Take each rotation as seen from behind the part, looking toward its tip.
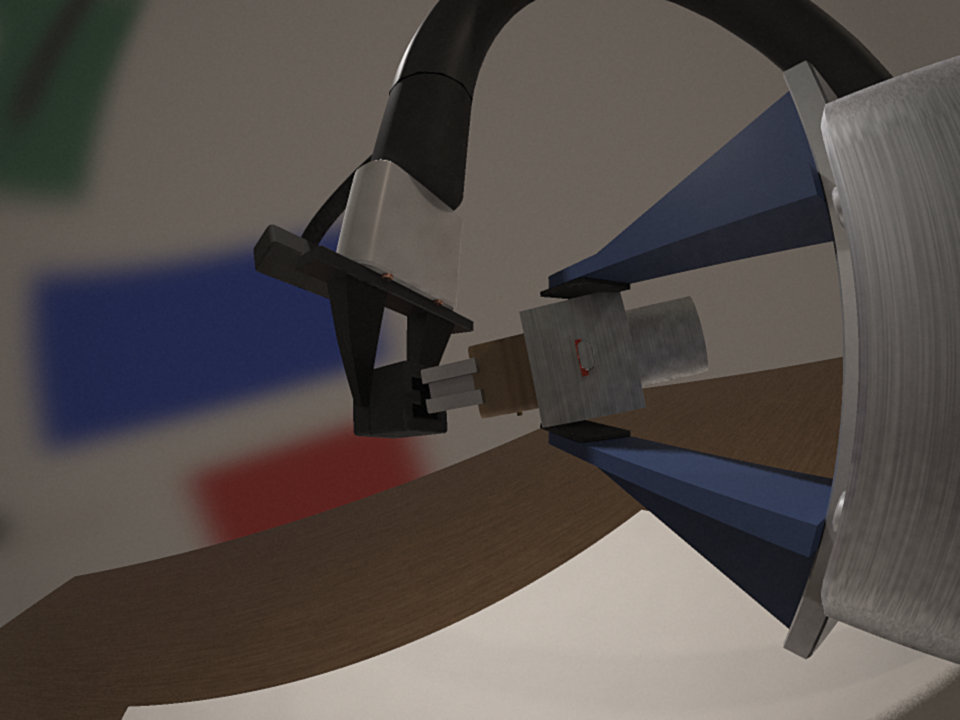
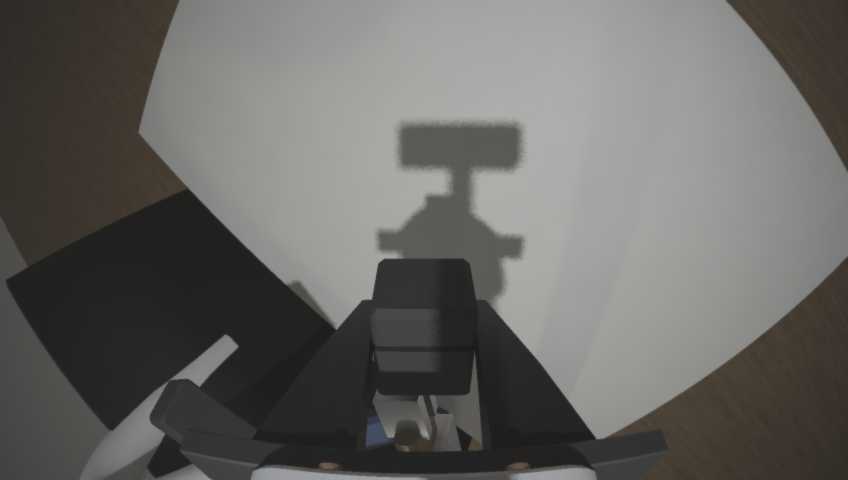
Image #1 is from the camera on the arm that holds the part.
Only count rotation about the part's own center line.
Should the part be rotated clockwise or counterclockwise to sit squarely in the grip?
Counterclockwise

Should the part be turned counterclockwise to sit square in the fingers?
Yes
